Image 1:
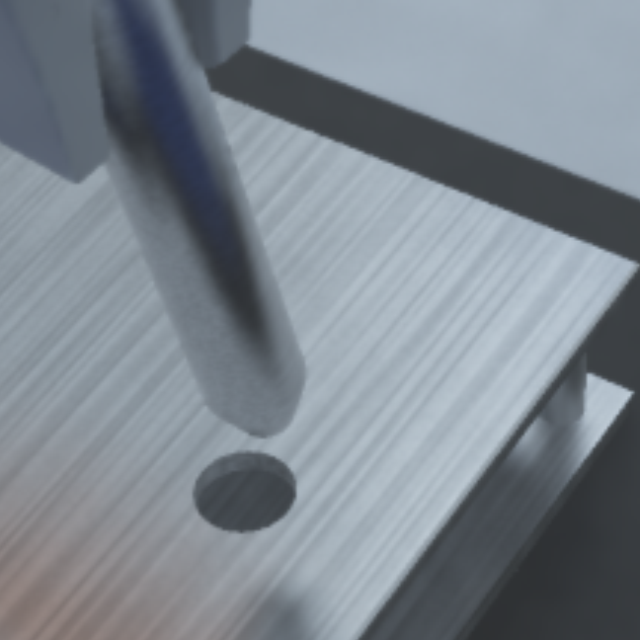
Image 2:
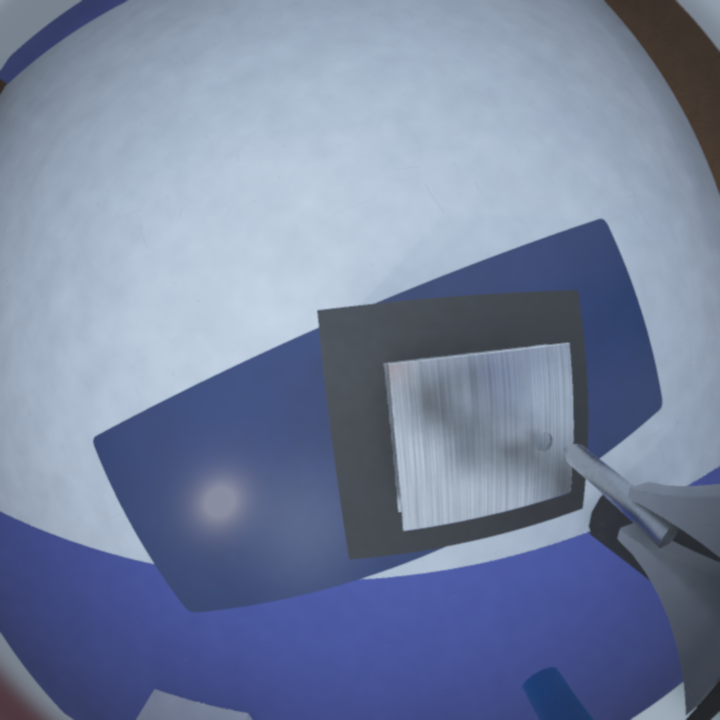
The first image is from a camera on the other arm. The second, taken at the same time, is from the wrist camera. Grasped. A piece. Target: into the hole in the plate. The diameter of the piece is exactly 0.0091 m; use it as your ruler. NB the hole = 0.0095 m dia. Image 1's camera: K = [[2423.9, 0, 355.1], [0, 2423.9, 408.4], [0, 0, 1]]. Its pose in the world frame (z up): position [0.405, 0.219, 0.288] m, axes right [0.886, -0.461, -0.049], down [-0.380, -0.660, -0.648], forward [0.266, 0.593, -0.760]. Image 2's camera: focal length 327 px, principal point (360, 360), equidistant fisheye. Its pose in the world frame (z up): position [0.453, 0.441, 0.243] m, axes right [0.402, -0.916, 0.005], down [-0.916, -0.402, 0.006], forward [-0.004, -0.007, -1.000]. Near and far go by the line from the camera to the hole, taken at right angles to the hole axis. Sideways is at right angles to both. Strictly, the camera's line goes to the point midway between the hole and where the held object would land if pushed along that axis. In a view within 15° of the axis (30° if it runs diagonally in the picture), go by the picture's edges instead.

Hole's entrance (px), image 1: (244, 491)
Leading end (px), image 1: (266, 412)
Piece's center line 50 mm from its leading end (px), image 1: (120, 33)
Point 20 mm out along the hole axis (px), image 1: (225, 344)
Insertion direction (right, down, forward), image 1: [0.05, 0.65, 0.76]
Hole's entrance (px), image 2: (544, 442)
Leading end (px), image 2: (568, 448)
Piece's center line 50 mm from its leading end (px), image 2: (644, 513)
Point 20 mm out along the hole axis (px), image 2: (568, 453)
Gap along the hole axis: 14.1 mm
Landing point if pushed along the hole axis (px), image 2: (551, 441)
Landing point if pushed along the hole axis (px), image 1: (278, 513)
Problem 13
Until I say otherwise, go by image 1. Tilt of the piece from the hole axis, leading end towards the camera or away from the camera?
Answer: Away
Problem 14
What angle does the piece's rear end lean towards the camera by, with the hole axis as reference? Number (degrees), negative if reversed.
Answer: 7
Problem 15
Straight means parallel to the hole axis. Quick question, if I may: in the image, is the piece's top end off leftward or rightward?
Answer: It is off 8° leftward.
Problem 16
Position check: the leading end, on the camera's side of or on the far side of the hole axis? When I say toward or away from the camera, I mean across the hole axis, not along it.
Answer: Camera's side
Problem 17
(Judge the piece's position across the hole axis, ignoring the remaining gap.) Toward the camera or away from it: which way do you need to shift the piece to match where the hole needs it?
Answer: Away
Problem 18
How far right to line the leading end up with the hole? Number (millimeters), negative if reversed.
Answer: -2.8
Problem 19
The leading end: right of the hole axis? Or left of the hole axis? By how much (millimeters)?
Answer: Right, 2.8 mm
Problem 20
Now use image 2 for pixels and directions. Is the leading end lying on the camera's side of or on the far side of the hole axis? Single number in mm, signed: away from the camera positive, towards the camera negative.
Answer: 3.8
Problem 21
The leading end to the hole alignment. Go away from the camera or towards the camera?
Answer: Towards
